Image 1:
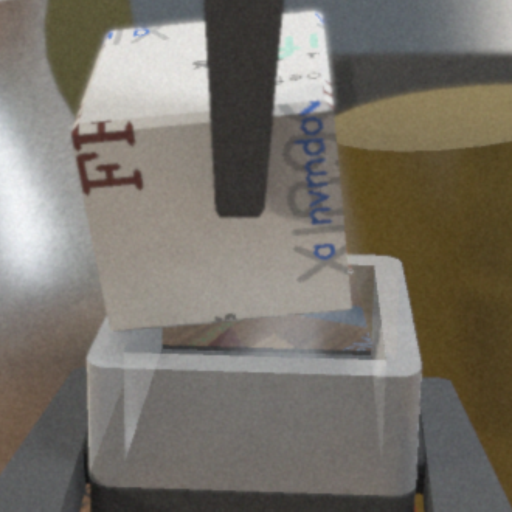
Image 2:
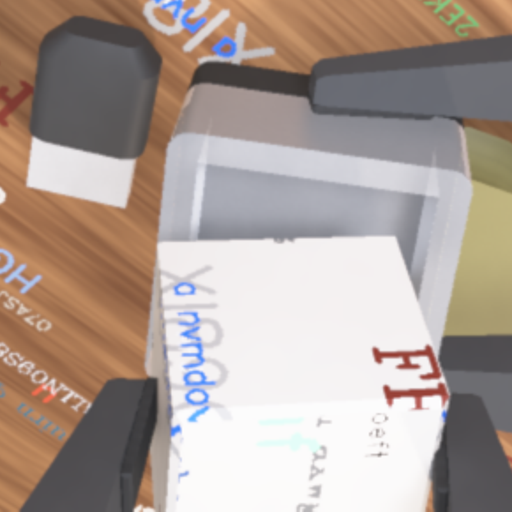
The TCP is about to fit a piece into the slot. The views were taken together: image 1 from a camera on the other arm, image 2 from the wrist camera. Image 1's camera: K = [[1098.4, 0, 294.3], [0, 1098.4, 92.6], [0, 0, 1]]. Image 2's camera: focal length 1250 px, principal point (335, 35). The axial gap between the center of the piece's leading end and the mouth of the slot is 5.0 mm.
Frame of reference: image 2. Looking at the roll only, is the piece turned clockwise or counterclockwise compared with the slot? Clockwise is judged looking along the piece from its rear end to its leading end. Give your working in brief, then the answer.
Across its leading end, its midline runs from (159, 329) to (371, 320)
Matched to the slot, that would run from (160, 325) to (370, 323)
So it's rolled about 2° counterclockwise
Answer: counterclockwise

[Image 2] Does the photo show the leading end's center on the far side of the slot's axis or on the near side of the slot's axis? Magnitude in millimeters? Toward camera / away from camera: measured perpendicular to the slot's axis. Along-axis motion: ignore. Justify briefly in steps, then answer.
Image 2: leading end at (267, 324), slot at (302, 282)
Image 1: leading end at (235, 258), slot at (261, 304)
Let g be the gap along the axis, d the offset away from image 2's camera, and s the offset to the right in image 2
s ≈ -4.0 mm
In image 2 it looks 5.9 mm out along the axis: 0.55 g + 0.83 d + 0.02 s = 5.9
In image 1 it looks 6.2 mm out along the axis: 0.92 g + 0.01 d - 0.39 s = 6.2
Solving: g = 5.0 mm, d = 3.9 mm
Answer: far side, 3.9 mm

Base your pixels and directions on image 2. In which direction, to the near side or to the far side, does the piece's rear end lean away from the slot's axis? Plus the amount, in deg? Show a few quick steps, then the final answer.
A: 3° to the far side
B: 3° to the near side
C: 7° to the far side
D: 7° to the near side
Leading end at (267, 324)
20 mm back along its center line: (289, 441)
If it were straight, that would be at (252, 424)
The difference has a component of 15.5 px to the far side
At about 6.8 px/mm, that's 15.5 / 6.8 = 2.3 mm
Its rear end leans asin(2.3 / 20) = 7° that way, so its leading end points to the near side
Answer: C

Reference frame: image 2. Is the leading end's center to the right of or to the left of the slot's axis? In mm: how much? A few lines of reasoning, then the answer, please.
Leading end at (267, 324), slot at (302, 282)
Gap along the axis ≈ 5.0 mm
Pushed straight in, it lands at (270, 302)
Its miss has a component of 29.2 px left
Scale that way ≈ 7.37 px/mm
Offset = 29.2 / 7.37 = 4.0 mm
Answer: left, 4.0 mm

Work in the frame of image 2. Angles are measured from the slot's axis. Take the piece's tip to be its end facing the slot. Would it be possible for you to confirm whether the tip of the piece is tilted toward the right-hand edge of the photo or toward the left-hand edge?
It is tilted toward the left-hand edge.

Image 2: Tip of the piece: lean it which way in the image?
Right

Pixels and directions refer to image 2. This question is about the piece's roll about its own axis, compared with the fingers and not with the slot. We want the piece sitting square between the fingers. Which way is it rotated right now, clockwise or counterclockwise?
Right now it's rotated clockwise, by 5°.

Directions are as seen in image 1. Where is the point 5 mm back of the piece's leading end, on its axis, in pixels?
(230, 227)

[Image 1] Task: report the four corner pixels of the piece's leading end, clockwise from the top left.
(143, 213), (332, 195), (344, 310), (120, 331)

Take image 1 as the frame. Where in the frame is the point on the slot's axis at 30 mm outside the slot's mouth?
(265, 86)

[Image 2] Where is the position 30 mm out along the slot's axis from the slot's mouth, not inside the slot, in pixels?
(286, 430)

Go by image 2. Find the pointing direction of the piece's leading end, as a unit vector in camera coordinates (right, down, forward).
[-0.18, -0.50, 0.85]

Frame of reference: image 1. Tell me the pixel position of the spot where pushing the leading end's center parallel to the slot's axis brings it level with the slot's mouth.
(234, 292)

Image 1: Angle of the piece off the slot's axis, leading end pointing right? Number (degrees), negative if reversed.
7

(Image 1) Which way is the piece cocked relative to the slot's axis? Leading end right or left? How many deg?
right, 7°

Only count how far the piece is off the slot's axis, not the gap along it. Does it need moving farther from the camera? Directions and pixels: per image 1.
No.
